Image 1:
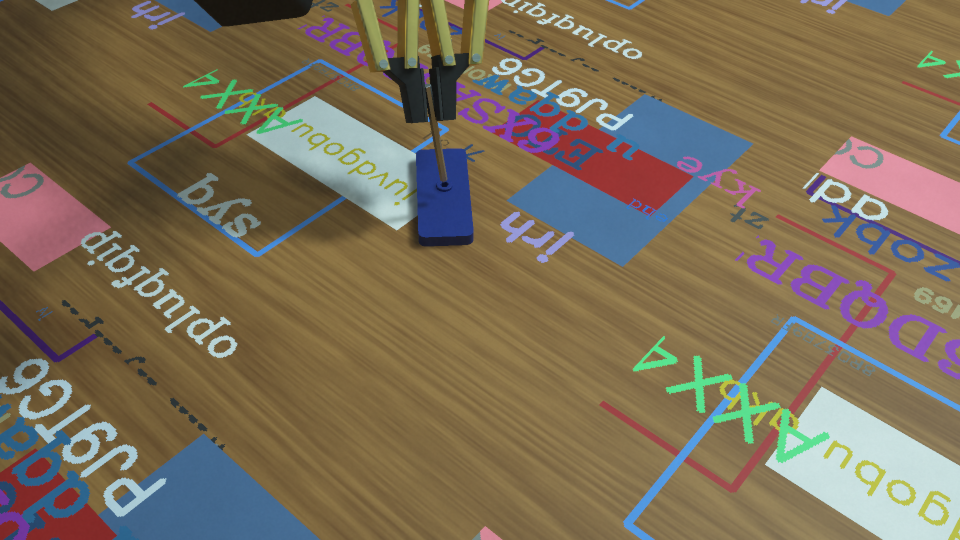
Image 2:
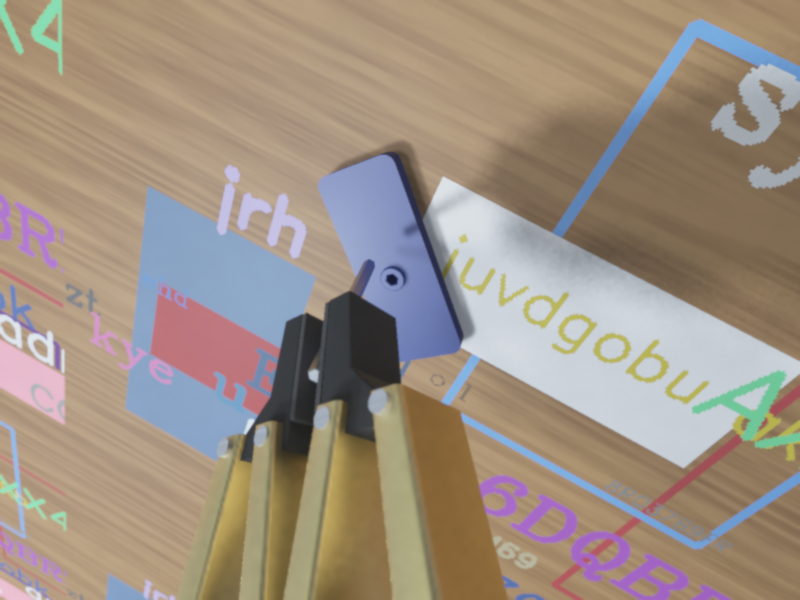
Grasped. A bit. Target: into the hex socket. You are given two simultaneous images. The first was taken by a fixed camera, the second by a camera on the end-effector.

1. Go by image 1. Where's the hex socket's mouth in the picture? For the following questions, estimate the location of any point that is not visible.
(444, 184)
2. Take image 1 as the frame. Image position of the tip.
(443, 180)
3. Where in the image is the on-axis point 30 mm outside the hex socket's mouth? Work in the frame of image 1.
(443, 143)
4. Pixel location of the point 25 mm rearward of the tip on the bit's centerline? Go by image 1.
(437, 143)
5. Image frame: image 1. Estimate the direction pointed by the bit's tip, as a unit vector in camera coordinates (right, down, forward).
[0.12, 0.75, 0.65]
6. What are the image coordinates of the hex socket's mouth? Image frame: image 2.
(391, 279)
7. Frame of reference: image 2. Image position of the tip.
(369, 264)
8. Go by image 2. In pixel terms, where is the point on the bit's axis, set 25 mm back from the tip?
(352, 299)
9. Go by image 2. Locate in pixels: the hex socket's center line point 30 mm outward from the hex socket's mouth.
(363, 317)
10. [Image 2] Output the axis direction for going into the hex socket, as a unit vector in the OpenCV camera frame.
[0.29, -0.44, 0.85]
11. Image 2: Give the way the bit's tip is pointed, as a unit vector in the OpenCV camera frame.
[0.14, -0.49, 0.86]
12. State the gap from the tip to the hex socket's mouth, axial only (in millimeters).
12.9
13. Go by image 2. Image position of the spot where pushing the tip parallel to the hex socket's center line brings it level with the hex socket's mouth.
(381, 251)
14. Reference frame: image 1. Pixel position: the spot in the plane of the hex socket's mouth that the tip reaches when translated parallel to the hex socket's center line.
(444, 197)
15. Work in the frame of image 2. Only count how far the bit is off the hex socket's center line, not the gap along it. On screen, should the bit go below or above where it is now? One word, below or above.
below
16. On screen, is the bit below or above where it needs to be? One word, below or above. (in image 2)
above
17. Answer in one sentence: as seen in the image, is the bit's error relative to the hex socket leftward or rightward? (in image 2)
Its error is leftward.
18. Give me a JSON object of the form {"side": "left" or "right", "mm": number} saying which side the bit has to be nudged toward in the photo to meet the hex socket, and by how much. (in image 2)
{"side": "right", "mm": 3.8}
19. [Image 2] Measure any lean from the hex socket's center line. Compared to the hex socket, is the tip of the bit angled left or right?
Left.
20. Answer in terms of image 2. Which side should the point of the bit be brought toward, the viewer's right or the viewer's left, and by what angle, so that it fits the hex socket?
The viewer's right, 9°
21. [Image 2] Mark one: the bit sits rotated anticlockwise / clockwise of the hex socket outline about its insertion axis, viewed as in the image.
anticlockwise
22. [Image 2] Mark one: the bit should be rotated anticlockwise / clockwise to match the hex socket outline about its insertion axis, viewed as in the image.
clockwise
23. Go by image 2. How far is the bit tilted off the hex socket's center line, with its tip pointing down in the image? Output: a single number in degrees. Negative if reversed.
-2
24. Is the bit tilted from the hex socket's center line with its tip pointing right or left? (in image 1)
right
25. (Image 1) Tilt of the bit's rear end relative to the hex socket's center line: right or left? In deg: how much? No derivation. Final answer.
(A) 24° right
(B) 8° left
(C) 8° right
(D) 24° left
B
